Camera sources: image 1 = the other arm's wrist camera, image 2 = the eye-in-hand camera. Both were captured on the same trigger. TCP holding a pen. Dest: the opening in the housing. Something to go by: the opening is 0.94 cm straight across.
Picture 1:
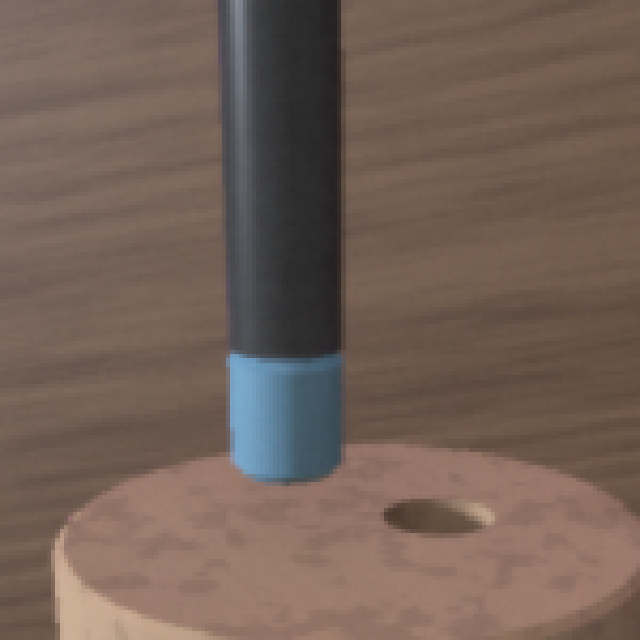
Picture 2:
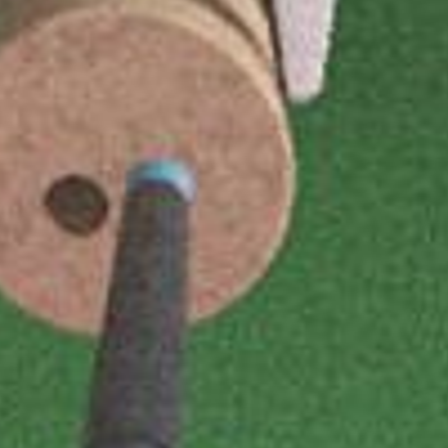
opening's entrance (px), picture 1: (438, 516)
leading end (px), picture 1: (288, 470)
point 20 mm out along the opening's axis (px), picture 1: (443, 277)
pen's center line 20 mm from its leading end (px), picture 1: (283, 220)
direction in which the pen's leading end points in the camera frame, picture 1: [-0.02, 0.93, 0.37]
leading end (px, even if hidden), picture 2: (158, 187)
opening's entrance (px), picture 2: (75, 206)
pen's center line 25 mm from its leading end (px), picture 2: (152, 247)
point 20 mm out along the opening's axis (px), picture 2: (63, 258)
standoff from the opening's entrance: 4.7 mm
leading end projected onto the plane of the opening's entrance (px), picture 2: (159, 176)
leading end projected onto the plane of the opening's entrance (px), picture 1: (289, 525)

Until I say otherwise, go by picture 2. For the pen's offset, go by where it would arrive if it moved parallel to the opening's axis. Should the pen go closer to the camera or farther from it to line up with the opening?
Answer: Farther

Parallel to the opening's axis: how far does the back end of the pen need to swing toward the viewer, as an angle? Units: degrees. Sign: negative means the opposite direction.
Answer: -1
